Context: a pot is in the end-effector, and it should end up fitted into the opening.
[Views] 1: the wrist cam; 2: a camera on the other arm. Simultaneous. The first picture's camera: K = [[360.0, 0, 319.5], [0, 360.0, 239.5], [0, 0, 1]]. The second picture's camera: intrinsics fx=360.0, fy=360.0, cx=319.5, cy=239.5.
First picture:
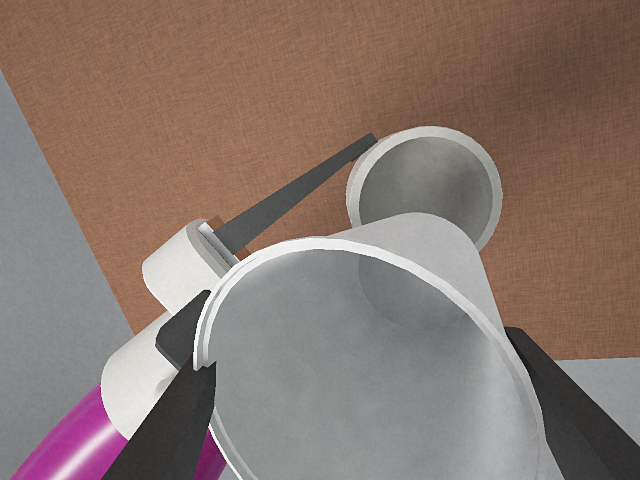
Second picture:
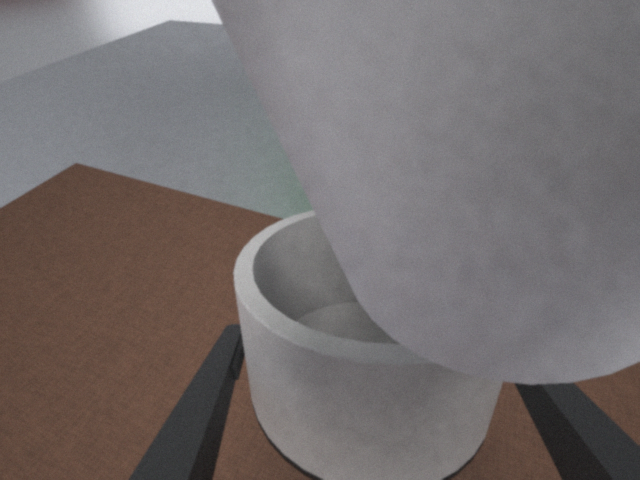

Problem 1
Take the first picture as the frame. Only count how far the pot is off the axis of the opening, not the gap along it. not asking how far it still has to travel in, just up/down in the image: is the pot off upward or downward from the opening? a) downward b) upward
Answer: a
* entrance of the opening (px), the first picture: x=425, y=205
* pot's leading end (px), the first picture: x=415, y=273
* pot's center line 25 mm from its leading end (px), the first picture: x=404, y=293
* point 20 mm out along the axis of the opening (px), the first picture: x=437, y=212
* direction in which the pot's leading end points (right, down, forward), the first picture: [0.41, -0.21, 0.89]
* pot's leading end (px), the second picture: x=492, y=233
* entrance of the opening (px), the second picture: x=374, y=257
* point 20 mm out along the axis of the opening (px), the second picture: x=378, y=182
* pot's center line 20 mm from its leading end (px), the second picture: x=503, y=134
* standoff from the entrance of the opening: 18.1 mm
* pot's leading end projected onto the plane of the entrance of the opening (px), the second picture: x=473, y=313
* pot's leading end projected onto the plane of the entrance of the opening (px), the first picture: x=407, y=261
